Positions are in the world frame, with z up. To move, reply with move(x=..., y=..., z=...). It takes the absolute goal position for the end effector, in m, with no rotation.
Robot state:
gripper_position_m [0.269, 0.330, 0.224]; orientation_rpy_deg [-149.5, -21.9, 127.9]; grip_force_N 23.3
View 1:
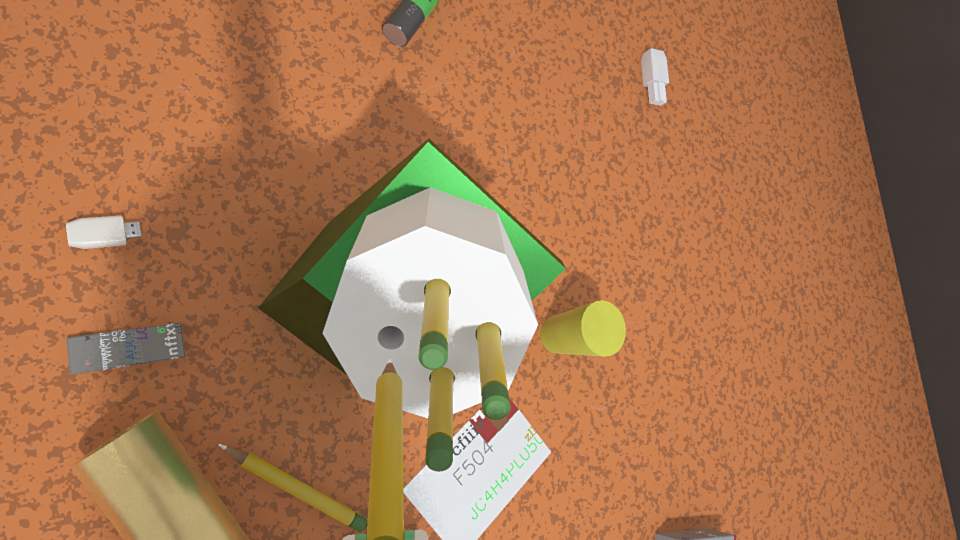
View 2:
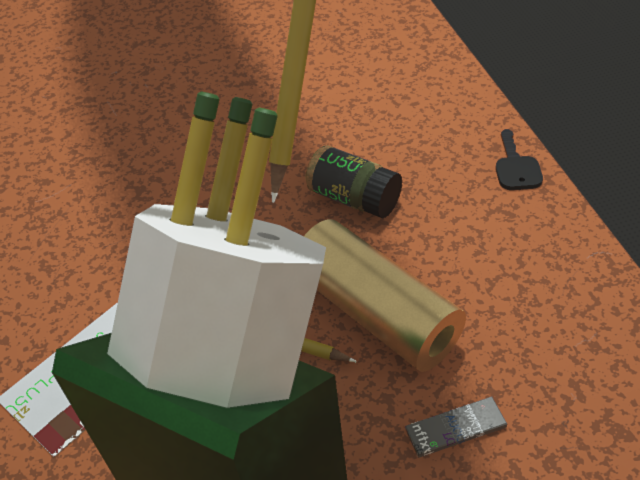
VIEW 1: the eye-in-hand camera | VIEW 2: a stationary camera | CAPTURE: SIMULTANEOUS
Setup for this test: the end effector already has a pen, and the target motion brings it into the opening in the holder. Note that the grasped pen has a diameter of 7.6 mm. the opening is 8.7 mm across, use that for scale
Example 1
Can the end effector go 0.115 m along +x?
move(x=0.384, y=0.330, z=0.224)
